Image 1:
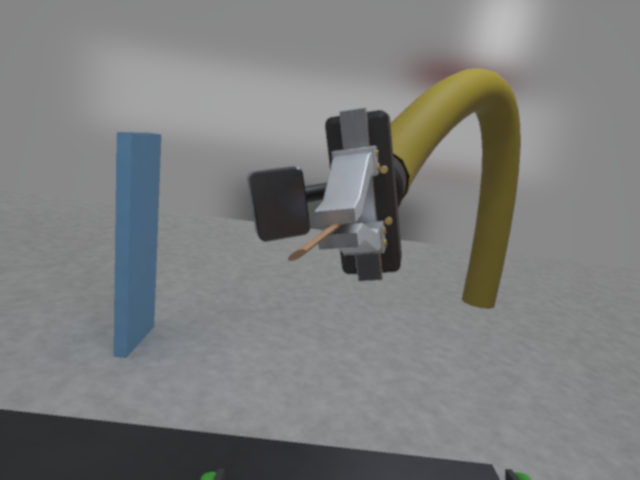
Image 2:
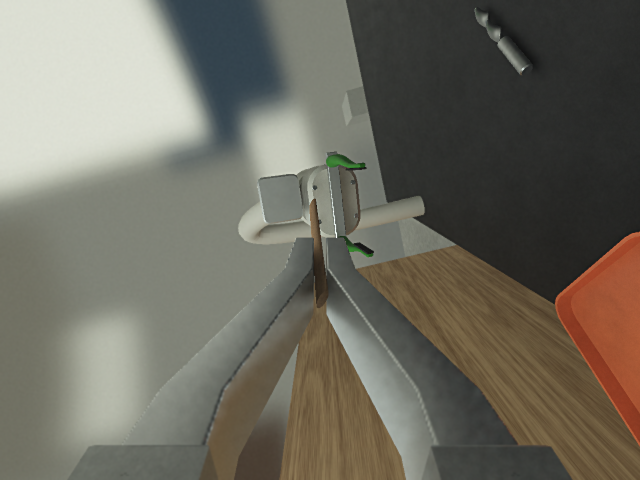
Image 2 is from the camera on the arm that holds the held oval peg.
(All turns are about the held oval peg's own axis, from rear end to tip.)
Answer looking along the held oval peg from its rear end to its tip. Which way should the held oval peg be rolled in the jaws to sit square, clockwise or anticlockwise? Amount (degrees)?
Anticlockwise, 23.7 deg

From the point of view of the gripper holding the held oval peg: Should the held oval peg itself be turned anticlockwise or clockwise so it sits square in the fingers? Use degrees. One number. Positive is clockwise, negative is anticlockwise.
-23.7
